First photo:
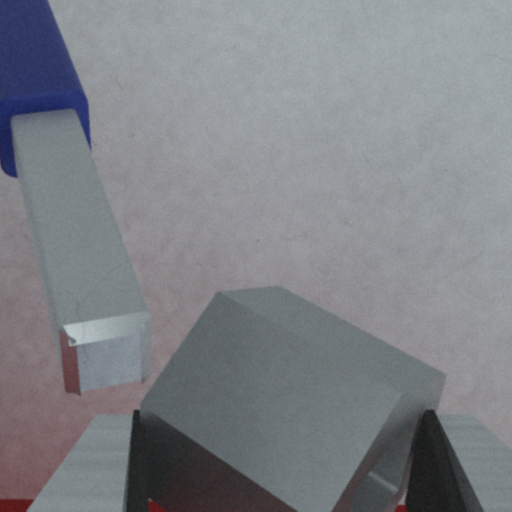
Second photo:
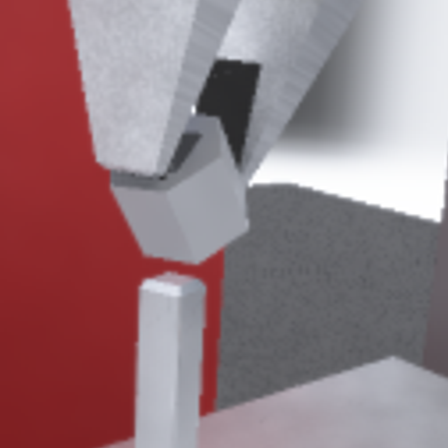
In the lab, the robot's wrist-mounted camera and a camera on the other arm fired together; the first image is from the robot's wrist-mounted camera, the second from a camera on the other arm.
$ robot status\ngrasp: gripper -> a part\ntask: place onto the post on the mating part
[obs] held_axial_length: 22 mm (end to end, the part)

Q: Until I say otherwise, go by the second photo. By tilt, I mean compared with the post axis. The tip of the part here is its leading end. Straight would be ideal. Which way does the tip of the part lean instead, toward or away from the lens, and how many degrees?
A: Away from the lens, 29°
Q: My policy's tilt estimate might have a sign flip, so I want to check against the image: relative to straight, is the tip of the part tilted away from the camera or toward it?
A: The tip is tilted away from the camera.
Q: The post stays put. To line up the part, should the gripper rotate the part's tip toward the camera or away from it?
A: Rotate the tip 29° toward the camera.
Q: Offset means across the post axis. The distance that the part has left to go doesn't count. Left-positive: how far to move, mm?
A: 4.9 mm
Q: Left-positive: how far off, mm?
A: -4.9 mm
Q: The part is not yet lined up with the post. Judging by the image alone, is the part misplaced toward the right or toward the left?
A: Toward the right
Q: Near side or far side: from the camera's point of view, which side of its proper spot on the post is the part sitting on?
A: Near side
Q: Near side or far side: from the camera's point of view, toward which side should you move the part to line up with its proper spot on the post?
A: Far side
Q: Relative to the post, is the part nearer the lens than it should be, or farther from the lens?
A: Nearer
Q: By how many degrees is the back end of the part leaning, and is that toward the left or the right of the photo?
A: 20°, toward the left.
